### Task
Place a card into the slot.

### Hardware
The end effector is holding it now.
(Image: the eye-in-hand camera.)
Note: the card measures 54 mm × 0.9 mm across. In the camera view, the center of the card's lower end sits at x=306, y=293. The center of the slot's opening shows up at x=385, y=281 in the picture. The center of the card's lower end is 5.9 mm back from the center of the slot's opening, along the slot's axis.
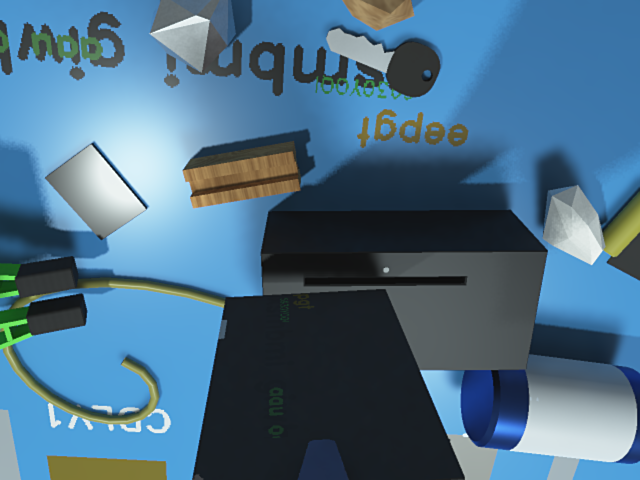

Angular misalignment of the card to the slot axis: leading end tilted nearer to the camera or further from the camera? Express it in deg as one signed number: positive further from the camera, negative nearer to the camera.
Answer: 3
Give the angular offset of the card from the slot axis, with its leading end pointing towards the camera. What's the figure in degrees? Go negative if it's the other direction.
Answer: -3
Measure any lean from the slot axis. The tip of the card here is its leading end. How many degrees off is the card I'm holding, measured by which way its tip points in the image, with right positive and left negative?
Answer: -4°
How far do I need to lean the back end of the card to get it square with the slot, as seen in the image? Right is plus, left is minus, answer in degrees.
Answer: -4°
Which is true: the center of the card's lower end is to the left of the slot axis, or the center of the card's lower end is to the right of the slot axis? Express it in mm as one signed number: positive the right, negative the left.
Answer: -27.4
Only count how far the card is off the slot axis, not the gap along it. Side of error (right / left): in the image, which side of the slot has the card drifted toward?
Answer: Left
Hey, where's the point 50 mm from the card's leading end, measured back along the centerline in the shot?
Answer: x=316, y=380
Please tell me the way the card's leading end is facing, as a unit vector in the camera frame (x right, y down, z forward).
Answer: [-0.07, -0.35, 0.93]
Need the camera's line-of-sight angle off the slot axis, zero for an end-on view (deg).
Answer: 29°
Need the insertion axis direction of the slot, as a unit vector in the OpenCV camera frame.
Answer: [-0.01, -0.41, 0.91]
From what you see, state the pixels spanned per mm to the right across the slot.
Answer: 2.9
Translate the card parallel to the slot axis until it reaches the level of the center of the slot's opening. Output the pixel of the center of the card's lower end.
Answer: x=306, y=285
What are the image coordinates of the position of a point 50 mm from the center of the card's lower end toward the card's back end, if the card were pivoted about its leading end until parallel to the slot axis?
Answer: x=305, y=390
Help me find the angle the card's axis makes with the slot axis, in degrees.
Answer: 5°
